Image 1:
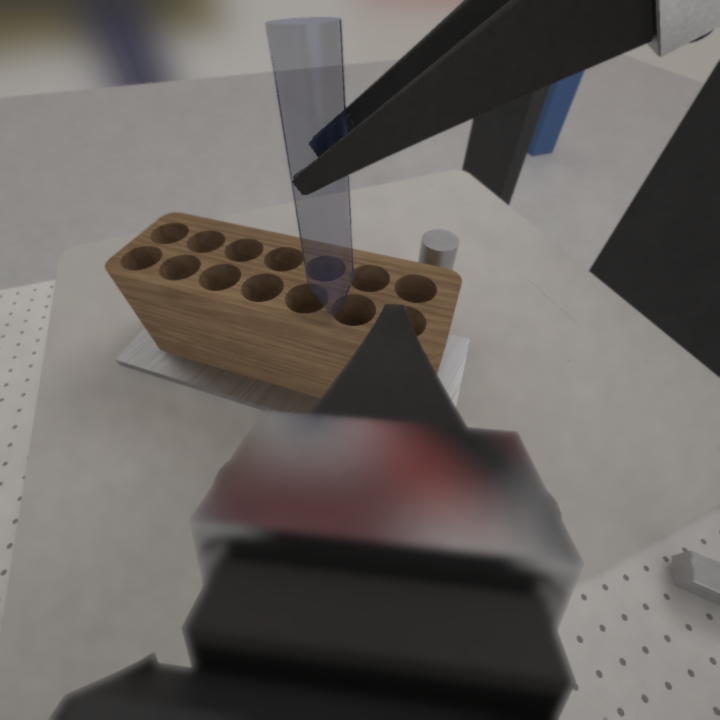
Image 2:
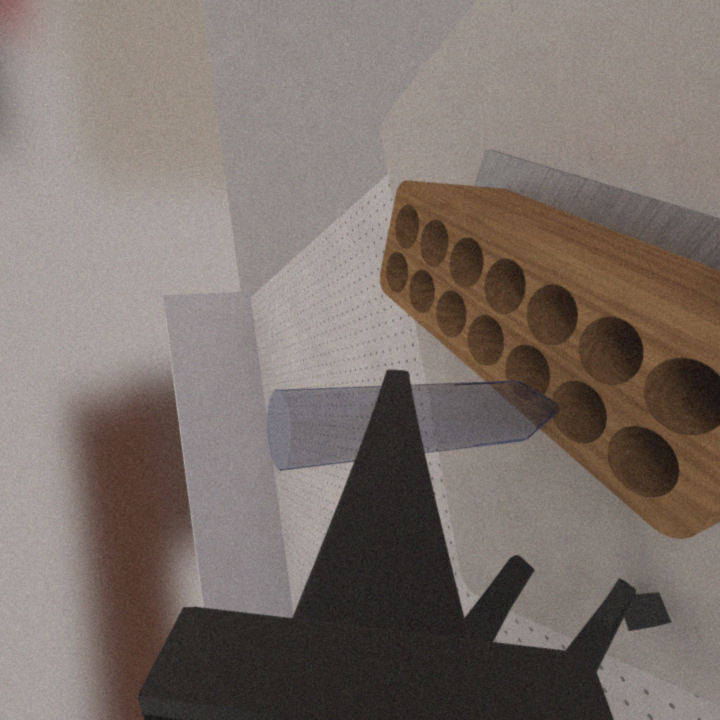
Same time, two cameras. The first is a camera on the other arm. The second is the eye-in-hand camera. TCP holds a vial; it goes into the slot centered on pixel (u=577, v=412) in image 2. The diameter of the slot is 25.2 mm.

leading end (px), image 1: (333, 311)
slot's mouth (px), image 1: (353, 309)
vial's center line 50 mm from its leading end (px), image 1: (324, 225)
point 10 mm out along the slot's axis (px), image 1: (353, 296)
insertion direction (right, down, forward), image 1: [0.00, 0.61, 0.79]
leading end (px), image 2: (552, 407)
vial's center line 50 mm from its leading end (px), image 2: (458, 415)
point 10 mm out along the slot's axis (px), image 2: (560, 416)
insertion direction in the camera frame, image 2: [0.88, -0.11, 0.46]
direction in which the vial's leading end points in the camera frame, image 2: [0.89, -0.01, 0.45]
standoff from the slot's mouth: 0.5 mm
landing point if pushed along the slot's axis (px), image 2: (553, 407)
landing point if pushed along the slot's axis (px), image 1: (334, 311)

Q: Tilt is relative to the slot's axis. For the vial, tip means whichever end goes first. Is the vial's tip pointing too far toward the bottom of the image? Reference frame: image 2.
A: Yes

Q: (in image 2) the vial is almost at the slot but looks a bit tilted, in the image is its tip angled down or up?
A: its tip is angled down.

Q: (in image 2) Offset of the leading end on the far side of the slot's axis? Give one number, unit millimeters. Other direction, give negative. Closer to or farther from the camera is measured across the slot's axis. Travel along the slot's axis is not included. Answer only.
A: 10.5

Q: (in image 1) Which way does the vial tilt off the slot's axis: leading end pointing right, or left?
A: right

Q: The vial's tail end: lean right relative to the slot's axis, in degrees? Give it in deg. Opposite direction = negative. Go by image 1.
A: -2
